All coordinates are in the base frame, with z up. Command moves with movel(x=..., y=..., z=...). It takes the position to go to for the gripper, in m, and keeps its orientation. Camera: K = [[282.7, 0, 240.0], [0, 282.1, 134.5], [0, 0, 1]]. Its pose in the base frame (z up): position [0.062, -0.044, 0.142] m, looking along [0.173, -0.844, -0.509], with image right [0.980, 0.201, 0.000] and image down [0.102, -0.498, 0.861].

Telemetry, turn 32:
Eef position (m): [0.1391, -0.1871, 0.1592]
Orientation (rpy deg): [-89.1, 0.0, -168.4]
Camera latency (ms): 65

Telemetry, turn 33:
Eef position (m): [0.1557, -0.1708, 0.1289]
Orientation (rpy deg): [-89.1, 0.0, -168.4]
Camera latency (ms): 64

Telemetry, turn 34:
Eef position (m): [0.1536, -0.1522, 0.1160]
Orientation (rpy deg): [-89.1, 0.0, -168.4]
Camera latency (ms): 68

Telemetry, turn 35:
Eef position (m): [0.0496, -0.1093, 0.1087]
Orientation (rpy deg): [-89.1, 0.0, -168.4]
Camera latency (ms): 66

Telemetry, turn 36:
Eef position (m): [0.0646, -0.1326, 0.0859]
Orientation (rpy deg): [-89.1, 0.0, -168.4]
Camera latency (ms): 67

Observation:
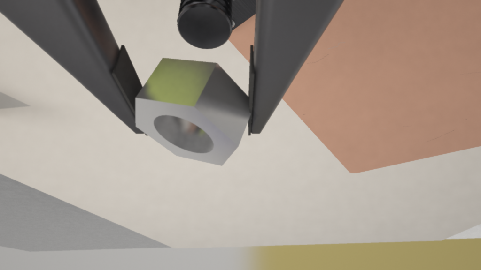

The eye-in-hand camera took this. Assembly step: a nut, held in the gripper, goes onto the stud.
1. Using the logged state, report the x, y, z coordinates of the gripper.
[0.0646, -0.1326, 0.0859]
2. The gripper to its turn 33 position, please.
movel(x=0.1557, y=-0.1708, z=0.1289)
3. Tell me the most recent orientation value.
[-89.1, 0.0, -168.4]
